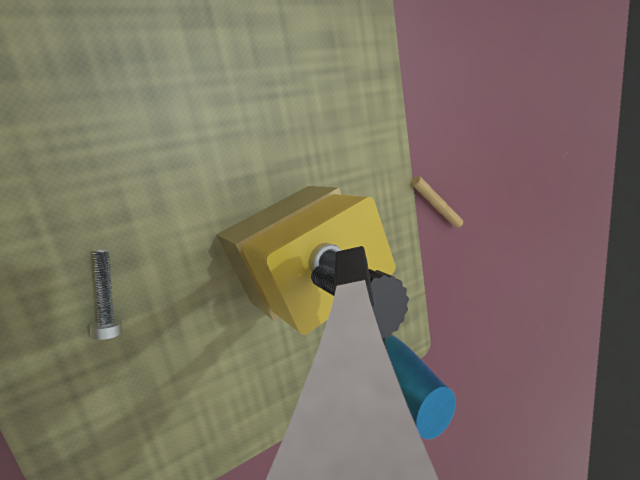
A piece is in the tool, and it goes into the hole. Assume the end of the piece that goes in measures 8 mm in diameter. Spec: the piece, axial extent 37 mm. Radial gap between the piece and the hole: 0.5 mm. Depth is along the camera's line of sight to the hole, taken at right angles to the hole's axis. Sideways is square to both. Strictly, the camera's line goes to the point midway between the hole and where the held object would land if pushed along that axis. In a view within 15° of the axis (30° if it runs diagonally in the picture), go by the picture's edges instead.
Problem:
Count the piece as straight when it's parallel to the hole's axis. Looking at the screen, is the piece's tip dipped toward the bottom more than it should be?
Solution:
No
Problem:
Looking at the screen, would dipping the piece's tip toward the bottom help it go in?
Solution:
Yes
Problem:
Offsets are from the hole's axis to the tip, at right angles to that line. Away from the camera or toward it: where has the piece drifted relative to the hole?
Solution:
Toward it
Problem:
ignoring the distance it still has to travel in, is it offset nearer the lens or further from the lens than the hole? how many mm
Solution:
nearer the lens, 3.1 mm
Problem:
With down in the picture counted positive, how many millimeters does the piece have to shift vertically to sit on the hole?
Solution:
-5.9 mm
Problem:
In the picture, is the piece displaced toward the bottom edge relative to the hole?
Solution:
Yes
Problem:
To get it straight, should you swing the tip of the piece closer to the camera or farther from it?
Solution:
closer
